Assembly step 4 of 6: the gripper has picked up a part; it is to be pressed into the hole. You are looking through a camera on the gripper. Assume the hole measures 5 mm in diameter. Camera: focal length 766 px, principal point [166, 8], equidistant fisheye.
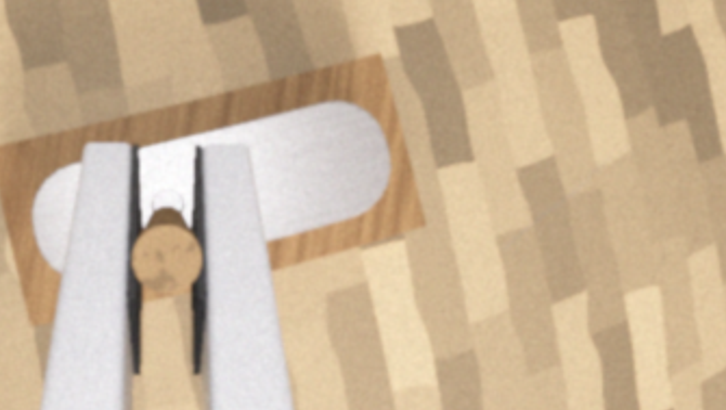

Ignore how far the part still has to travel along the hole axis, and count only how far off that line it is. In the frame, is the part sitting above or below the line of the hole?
Below
